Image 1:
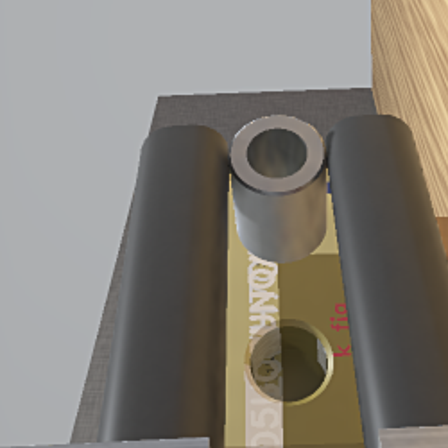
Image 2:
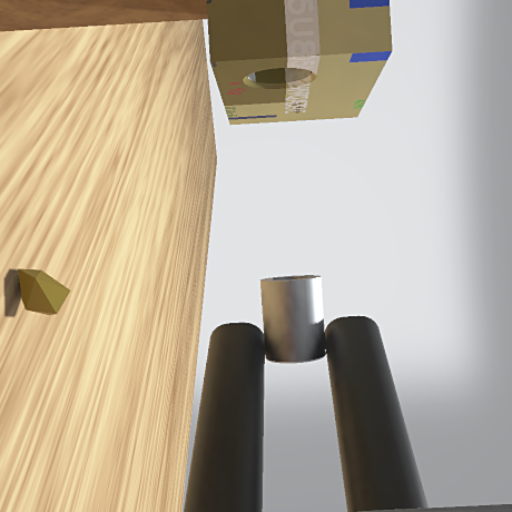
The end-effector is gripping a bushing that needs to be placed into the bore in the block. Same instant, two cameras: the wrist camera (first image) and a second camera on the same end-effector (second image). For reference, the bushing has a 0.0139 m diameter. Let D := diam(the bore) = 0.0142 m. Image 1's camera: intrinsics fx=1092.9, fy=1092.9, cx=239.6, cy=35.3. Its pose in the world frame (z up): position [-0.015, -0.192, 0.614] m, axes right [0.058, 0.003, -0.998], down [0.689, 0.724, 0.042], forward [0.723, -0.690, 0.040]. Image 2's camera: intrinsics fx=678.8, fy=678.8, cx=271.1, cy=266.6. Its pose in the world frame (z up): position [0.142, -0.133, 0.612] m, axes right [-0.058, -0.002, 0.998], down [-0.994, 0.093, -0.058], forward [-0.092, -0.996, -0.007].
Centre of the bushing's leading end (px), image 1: (281, 222)
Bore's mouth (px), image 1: (288, 361)
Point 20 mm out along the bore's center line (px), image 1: (286, 315)
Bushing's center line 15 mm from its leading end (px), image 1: (277, 166)
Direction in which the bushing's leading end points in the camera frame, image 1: [0.06, 0.67, 0.74]
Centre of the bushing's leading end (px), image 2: (290, 278)
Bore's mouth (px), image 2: (279, 78)
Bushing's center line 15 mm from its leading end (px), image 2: (294, 343)
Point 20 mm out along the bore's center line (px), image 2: (285, 169)
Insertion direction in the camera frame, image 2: [-0.06, -1.00, 0.01]
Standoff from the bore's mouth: 43.9 mm
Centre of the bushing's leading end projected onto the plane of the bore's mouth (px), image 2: (279, 84)
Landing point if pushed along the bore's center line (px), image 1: (288, 337)
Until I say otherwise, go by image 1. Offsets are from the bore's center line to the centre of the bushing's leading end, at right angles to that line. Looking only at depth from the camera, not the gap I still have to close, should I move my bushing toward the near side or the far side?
Toward the near side.
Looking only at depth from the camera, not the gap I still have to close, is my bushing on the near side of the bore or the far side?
It's on the far side.
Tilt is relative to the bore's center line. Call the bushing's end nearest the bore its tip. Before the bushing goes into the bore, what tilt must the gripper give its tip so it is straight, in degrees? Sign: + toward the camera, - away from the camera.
-4°
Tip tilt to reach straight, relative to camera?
4° away from the camera.
